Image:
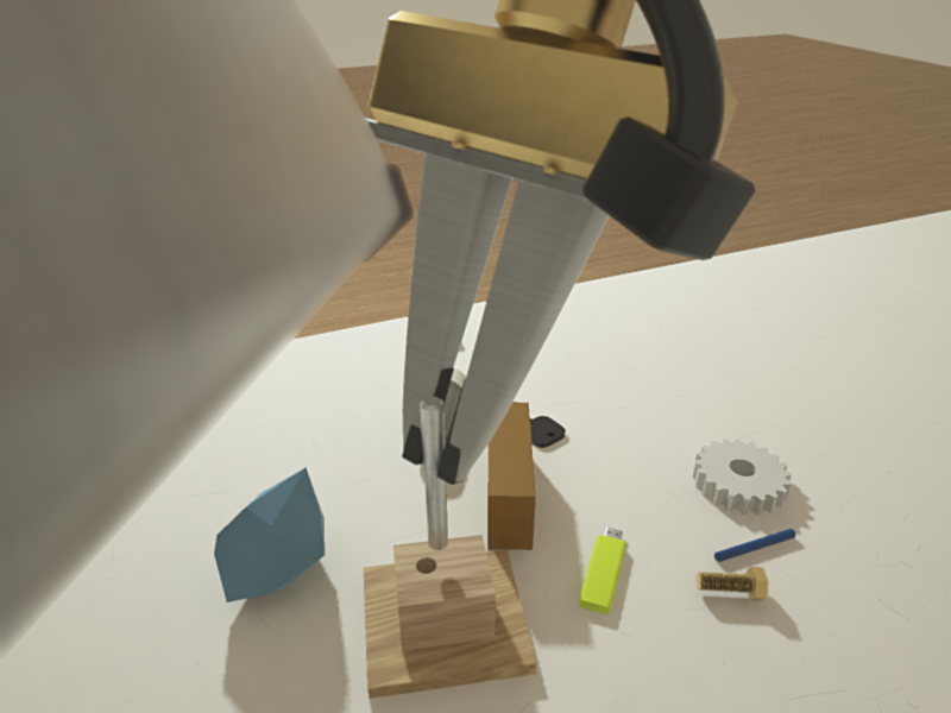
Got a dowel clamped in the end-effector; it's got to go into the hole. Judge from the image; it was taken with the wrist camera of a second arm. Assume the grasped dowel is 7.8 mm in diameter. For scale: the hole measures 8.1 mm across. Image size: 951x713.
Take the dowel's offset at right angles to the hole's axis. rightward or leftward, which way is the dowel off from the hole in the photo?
rightward
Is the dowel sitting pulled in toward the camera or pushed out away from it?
Pushed out away from the camera, 3 mm.
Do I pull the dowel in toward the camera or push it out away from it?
Pull it in toward the camera, 3 mm.
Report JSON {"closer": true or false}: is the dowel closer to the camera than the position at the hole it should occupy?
{"closer": false}
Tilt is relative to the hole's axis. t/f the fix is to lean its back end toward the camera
true
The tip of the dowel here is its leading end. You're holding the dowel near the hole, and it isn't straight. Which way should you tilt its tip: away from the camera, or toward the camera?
away
